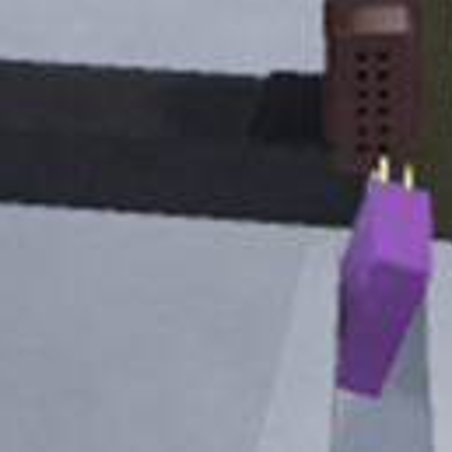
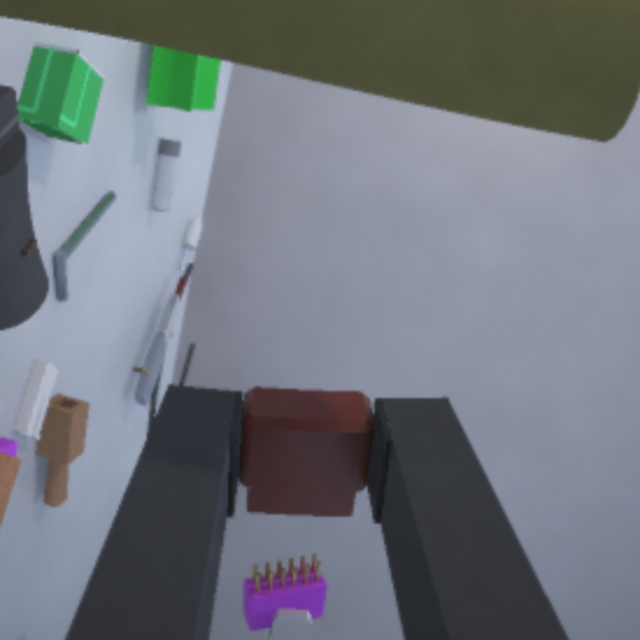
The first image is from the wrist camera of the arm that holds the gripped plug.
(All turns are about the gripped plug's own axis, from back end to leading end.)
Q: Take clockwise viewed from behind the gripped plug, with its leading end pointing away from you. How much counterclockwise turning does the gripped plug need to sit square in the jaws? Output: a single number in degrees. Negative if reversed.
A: 19

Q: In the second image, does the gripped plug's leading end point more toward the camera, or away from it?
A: Toward

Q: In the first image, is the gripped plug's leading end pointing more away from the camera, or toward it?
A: Away

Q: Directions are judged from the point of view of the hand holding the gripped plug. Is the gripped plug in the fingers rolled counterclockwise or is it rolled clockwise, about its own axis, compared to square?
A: Clockwise

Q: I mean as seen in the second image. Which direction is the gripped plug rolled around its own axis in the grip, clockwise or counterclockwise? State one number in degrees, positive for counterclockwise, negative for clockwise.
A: 19
